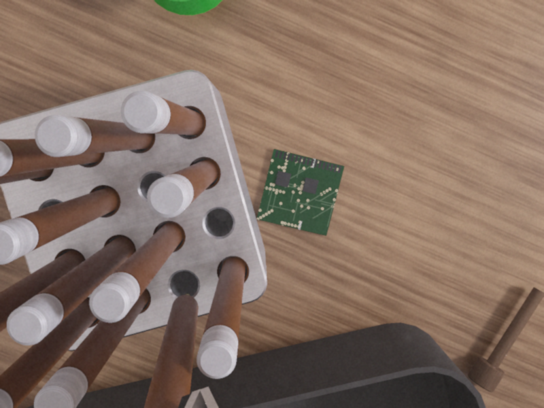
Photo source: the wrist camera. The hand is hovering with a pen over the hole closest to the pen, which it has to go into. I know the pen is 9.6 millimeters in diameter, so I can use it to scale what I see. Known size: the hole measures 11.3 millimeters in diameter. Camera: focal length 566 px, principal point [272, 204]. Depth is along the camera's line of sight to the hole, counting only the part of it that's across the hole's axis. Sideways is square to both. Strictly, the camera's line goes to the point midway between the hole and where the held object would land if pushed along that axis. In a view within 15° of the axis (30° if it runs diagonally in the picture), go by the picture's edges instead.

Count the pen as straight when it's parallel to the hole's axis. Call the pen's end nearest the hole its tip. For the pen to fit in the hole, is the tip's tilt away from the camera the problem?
Yes

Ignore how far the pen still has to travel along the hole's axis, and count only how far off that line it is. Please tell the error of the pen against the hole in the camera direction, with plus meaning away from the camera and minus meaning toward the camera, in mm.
+1.8 mm

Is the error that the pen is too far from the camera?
Yes

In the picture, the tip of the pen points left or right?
left

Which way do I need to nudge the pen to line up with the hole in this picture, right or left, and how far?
Left, 2.9 mm
